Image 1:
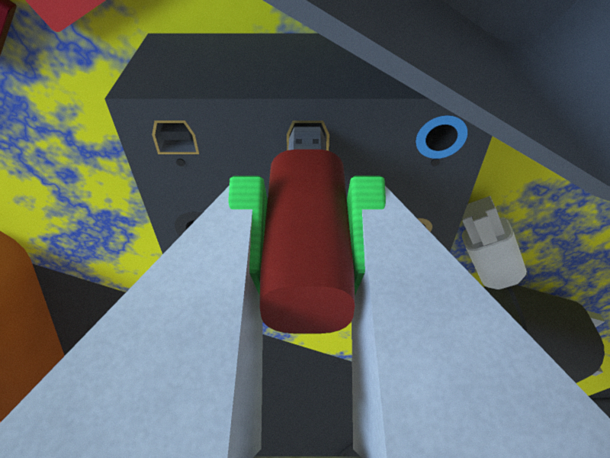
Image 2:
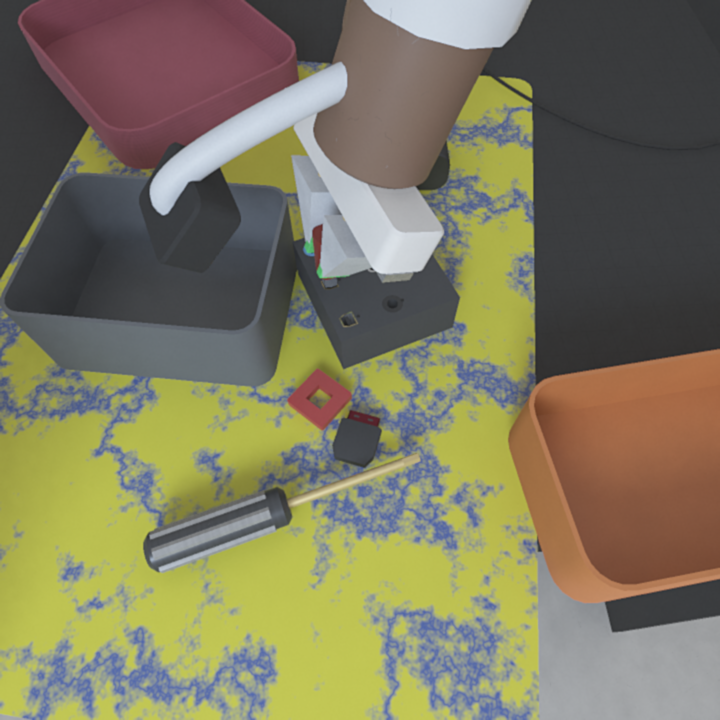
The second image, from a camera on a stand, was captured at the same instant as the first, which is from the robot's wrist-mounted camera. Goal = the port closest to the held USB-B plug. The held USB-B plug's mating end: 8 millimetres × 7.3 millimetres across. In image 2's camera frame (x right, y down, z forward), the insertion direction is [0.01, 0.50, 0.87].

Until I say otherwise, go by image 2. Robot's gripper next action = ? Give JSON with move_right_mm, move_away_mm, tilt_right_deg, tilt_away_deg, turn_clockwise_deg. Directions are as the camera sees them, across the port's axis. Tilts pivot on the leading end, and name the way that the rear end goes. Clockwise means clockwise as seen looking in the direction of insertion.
{"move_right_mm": 0.0, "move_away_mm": 0.2, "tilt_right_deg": 0, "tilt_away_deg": 0, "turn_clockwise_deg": 0}
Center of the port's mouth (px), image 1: (307, 137)
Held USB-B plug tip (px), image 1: (307, 140)
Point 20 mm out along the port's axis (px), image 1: (308, 197)
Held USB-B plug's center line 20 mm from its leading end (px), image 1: (307, 200)
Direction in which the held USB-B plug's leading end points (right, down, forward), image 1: [0.00, -0.71, 0.70]
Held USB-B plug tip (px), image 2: (329, 282)
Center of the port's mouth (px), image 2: (329, 283)
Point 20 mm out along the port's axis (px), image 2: (327, 262)
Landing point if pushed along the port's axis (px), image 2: (329, 283)
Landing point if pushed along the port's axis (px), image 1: (307, 137)
